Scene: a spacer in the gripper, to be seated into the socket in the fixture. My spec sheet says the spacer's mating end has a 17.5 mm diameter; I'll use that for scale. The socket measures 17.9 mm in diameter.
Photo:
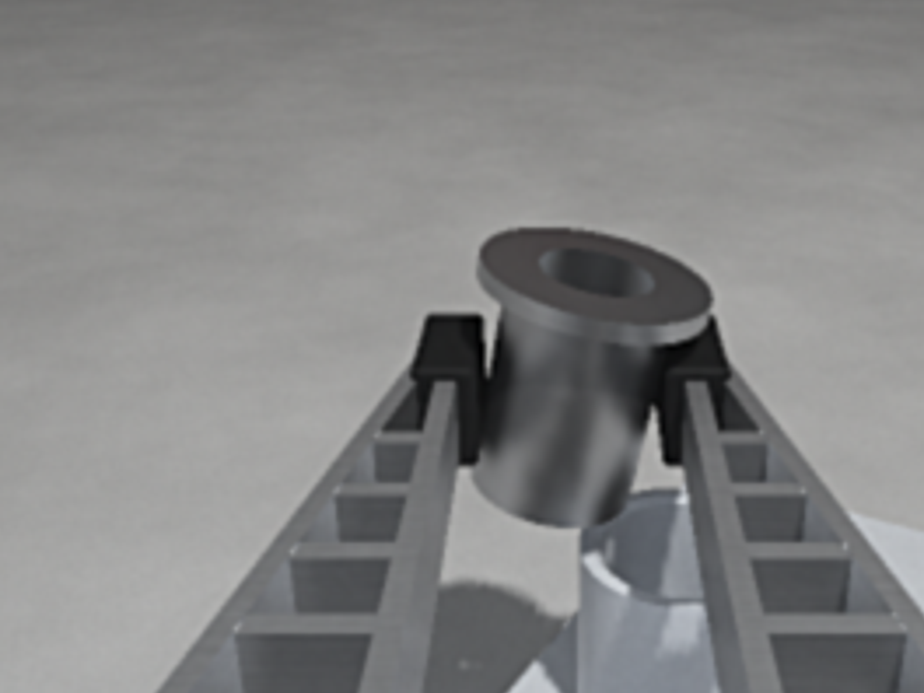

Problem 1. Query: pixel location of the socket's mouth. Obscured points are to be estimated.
(681, 543)
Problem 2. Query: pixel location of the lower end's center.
(550, 480)
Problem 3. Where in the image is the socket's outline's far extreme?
(678, 498)
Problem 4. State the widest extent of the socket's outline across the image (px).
165 px
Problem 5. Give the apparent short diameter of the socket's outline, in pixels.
95 px
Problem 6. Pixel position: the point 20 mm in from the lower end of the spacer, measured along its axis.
(587, 313)
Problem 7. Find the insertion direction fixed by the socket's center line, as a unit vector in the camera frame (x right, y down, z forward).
[0.00, 0.91, 0.42]
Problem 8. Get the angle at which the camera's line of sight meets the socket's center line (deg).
55 degrees
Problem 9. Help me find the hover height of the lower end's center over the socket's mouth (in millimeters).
6.6 mm
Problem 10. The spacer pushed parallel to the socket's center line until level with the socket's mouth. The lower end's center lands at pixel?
(550, 532)
